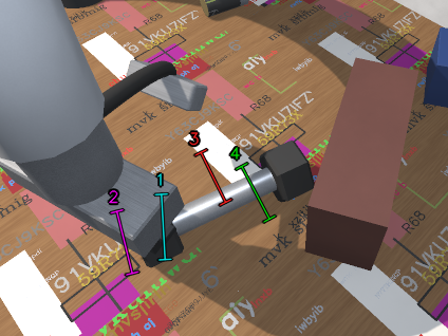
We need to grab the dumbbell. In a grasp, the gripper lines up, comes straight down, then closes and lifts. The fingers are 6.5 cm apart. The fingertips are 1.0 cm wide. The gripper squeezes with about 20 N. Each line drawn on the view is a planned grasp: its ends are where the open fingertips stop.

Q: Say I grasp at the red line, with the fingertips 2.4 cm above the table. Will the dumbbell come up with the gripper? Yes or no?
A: No
